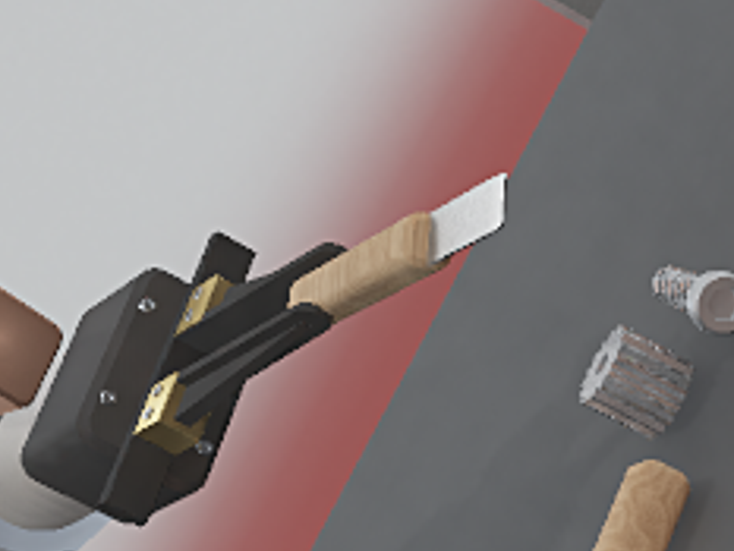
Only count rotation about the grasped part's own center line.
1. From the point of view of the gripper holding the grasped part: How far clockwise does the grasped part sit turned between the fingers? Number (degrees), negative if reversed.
17.9
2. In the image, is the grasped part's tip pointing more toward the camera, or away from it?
toward
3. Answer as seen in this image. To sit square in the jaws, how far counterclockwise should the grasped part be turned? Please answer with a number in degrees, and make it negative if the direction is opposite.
-17.9
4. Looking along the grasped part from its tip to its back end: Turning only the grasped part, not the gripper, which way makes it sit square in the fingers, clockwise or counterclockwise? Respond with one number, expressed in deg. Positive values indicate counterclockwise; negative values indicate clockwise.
-17.9
